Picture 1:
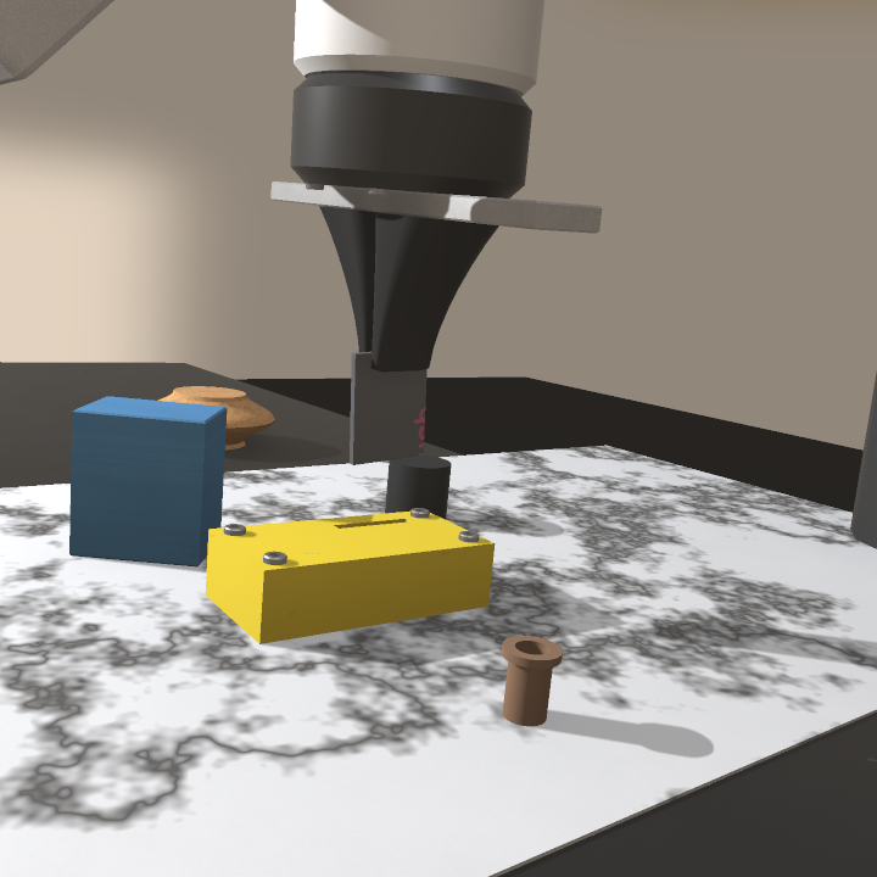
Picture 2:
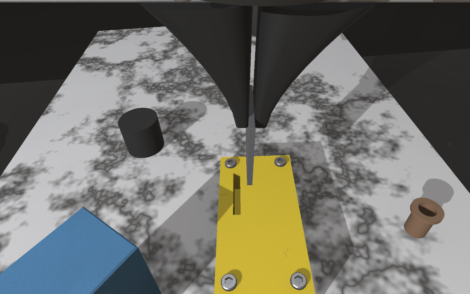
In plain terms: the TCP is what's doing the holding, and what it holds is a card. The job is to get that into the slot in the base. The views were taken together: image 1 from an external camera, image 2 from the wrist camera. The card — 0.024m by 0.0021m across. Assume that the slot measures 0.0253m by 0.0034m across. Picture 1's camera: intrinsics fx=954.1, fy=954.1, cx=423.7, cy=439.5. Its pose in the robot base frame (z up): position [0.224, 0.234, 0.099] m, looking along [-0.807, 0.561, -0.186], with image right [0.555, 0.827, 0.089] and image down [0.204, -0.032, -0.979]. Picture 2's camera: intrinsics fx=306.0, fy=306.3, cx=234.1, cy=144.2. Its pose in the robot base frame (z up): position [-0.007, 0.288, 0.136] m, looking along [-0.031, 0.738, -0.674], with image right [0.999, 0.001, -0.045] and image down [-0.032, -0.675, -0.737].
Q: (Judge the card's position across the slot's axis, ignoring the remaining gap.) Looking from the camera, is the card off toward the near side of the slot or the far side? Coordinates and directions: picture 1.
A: Near side
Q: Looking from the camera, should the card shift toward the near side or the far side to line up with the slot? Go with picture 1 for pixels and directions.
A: Far side
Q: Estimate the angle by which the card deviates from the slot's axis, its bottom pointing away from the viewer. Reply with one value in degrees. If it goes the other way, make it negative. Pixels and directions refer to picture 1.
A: 4
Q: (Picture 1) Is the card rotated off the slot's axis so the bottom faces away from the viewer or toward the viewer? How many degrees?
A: away, 4°
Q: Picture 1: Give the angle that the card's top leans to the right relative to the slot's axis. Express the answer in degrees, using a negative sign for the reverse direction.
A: -3
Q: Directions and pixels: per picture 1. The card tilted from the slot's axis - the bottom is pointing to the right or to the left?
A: right
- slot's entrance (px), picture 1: [373, 523]
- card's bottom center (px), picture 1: [387, 459]
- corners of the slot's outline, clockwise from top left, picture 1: [333, 525], [405, 518], [411, 521], [339, 528]
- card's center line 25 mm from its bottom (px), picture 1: [389, 375]
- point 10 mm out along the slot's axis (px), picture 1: [375, 491]
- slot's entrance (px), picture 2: [236, 192]
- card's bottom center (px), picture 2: [248, 162]
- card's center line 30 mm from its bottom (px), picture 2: [250, 109]
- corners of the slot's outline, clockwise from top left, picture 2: [233, 173], [240, 172], [240, 214], [233, 214]
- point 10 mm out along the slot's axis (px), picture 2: [235, 178]
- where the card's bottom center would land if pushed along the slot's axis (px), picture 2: [249, 193]
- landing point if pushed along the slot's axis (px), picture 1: [381, 529]
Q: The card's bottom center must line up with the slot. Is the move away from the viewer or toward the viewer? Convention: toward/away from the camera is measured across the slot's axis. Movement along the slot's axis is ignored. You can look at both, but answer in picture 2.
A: away
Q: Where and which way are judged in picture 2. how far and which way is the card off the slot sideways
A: 6.0 mm right
